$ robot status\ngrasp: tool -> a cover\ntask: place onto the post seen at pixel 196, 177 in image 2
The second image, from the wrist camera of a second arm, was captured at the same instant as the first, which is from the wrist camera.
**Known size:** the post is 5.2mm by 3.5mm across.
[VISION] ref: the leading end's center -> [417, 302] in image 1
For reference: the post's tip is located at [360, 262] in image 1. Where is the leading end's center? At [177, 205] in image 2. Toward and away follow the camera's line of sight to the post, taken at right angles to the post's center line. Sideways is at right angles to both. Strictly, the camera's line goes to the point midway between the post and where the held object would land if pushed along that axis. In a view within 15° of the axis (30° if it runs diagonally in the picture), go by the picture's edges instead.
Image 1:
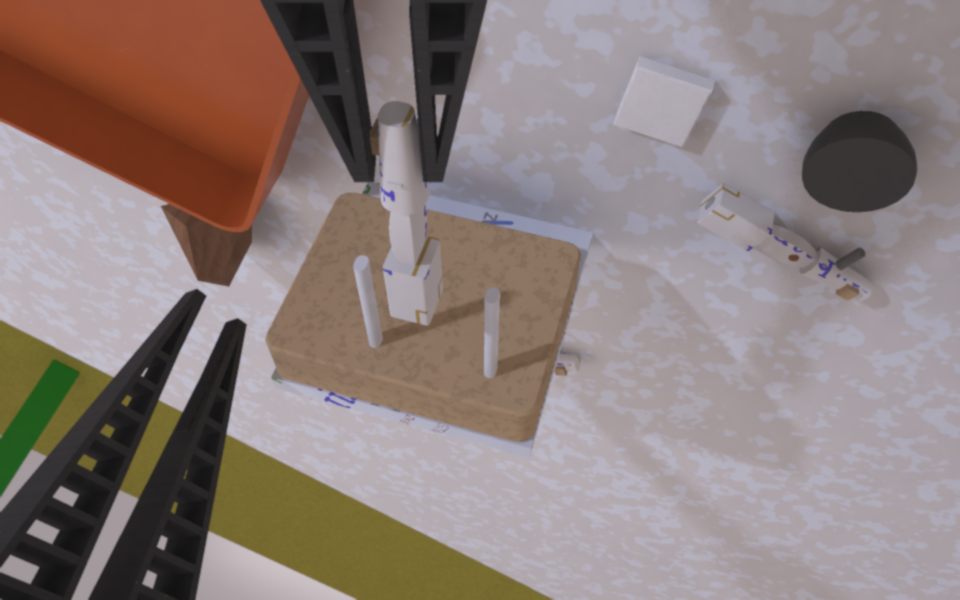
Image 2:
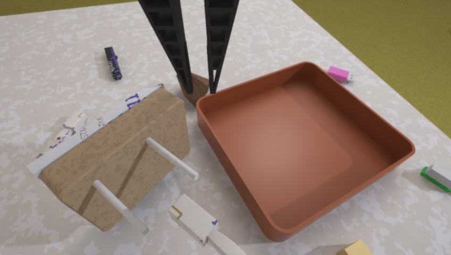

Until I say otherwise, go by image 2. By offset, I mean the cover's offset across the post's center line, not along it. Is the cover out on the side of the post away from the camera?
No

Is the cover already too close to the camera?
Yes

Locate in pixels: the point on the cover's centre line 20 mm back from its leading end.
[210, 234]

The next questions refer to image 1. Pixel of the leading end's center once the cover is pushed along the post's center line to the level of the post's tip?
[418, 317]

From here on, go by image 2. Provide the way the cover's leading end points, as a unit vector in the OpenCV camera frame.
[-0.79, -0.50, 0.35]

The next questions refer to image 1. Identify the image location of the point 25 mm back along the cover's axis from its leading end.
[410, 241]

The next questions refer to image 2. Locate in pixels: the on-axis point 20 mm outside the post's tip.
[224, 198]

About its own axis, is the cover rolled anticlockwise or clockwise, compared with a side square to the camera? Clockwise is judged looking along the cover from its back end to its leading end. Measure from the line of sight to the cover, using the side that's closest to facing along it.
Clockwise

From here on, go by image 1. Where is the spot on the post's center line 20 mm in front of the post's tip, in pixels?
[351, 215]

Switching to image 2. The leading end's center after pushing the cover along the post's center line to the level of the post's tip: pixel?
[166, 196]

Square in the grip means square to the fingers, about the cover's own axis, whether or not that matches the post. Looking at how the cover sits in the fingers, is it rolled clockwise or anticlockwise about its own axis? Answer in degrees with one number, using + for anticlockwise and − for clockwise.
-17

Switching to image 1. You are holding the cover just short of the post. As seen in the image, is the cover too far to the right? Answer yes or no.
Yes

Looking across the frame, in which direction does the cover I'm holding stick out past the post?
To the right.
